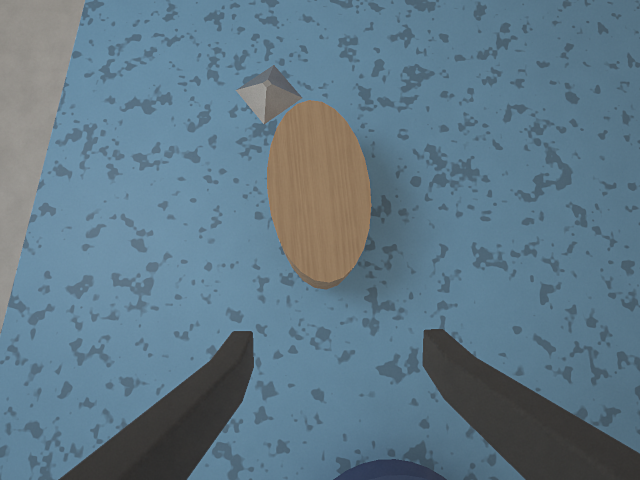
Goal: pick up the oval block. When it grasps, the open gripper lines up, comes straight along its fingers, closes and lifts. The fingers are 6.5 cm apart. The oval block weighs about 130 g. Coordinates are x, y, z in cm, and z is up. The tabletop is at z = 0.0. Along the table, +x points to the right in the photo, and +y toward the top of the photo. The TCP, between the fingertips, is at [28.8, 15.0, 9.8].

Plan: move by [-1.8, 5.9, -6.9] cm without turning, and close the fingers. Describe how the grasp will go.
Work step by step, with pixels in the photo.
Open fingertips: [245, 239] and [354, 239]
Their height above the table: 2.9 cm
Way in: a finger hits the oval block at [359, 257].
Answer: A finger hits the oval block on the way in.

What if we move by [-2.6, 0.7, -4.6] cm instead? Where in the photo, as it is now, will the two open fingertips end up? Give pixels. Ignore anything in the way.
[217, 328] and [345, 327]

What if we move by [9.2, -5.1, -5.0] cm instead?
[454, 452] and [585, 449]

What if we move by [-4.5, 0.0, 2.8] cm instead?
[94, 355] and [306, 353]

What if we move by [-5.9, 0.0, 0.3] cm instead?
[94, 350] and [269, 349]

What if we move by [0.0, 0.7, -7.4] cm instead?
[273, 329] and [385, 328]

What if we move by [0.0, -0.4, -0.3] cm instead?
[254, 360] and [421, 358]

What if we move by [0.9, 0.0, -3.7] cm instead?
[284, 344] and [419, 343]
